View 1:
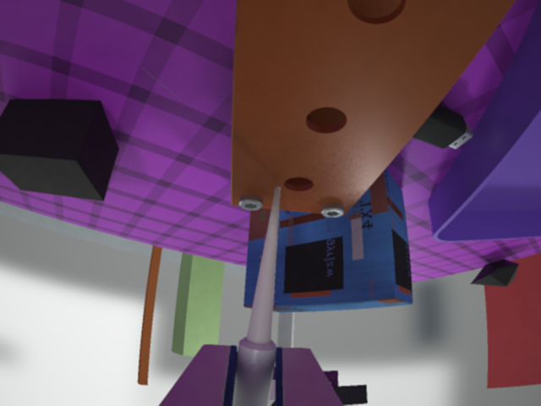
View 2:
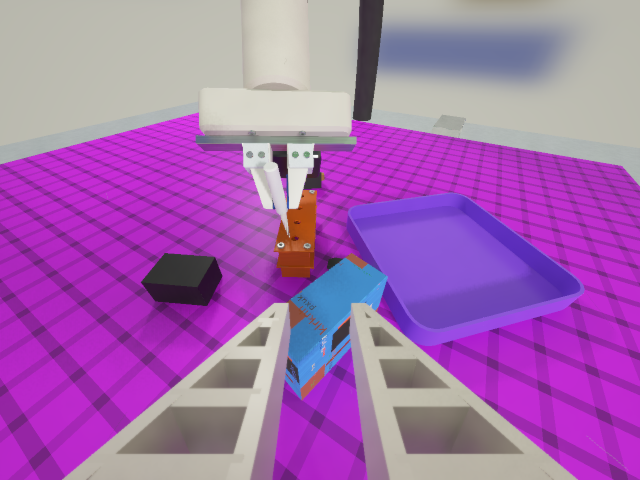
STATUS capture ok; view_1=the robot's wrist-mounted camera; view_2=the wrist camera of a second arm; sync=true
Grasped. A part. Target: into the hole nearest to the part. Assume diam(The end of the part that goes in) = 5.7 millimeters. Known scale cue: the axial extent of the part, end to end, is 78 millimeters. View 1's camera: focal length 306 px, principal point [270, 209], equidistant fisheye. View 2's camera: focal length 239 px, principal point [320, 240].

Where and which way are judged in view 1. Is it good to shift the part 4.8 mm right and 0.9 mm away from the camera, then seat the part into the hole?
No. Swing the part's tail end 5° right and 15° toward the camera, pivoting on its leading end. Then make that move, and guide it straight in.
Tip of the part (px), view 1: [278, 187]
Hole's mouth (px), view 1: [298, 184]
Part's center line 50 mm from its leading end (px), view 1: [251, 394]
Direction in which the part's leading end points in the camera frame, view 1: [0.13, -0.98, 0.13]
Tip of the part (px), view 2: [289, 236]
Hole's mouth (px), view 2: [294, 238]
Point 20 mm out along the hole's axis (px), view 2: [293, 219]
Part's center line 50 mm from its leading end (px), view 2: [278, 197]
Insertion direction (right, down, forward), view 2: [-0.01, 0.75, 0.66]
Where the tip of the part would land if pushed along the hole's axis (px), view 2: [289, 238]
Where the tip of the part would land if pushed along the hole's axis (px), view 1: [278, 182]

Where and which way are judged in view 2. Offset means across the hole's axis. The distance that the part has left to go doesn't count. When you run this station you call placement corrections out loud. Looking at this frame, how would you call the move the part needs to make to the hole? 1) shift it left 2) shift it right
2

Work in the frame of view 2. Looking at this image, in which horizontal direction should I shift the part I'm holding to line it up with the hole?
To the right.

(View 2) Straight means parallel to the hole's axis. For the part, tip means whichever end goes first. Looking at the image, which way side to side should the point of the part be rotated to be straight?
Left

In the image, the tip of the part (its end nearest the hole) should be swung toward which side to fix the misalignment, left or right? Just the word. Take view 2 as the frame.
left
